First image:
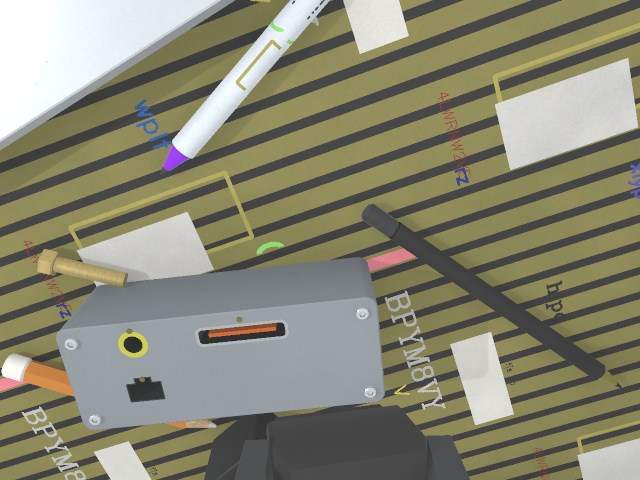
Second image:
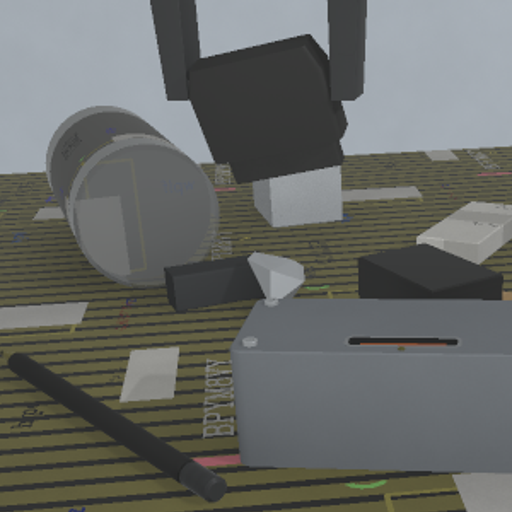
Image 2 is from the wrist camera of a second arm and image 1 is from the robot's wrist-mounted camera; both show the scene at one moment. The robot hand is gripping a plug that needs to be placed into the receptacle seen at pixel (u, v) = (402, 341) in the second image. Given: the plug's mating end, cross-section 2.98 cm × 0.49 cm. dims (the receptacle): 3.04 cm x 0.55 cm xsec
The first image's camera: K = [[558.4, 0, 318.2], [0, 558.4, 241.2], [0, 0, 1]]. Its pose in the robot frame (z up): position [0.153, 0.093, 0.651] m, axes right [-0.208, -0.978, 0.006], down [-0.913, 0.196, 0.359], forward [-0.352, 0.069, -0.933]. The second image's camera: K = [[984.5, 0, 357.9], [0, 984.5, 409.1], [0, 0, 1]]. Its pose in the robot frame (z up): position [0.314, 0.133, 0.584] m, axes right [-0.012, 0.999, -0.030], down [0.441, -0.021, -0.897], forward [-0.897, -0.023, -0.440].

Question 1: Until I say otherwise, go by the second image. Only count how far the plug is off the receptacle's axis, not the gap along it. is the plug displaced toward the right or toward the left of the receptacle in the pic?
toward the left
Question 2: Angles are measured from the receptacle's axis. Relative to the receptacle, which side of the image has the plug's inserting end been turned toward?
Right
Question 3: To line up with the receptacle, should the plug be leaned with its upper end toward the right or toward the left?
Its upper end should be leaned toward the right.
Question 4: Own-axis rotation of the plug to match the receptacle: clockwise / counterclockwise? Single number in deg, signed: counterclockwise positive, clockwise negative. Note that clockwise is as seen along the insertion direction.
5
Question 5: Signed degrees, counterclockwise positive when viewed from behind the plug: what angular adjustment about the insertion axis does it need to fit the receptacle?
+5
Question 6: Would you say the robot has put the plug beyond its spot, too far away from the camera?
Yes
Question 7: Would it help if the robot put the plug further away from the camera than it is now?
No
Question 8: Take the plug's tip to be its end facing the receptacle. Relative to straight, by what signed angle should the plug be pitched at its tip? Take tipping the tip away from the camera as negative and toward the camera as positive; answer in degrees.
+13°
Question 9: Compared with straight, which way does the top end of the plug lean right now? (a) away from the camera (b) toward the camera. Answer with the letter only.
b
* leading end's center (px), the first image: (329, 418)
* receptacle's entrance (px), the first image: (241, 333)
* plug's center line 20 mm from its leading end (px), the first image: (347, 453)
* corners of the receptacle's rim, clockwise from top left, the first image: (197, 331), (284, 321), (286, 335), (200, 344)
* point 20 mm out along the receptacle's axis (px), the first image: (234, 365)
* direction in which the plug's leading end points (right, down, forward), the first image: [-0.19, -0.09, 0.98]
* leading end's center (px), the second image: (290, 171)
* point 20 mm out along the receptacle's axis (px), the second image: (402, 272)
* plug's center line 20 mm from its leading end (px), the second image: (265, 99)
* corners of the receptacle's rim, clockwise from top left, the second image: (349, 337), (458, 338), (457, 346), (347, 344)
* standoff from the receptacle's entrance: 46.7 mm
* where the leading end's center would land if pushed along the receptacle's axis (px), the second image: (300, 336)
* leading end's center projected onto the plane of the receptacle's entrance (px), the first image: (326, 331)
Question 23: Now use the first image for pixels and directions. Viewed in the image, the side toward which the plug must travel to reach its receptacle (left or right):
Left
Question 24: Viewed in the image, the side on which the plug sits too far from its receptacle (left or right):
Right
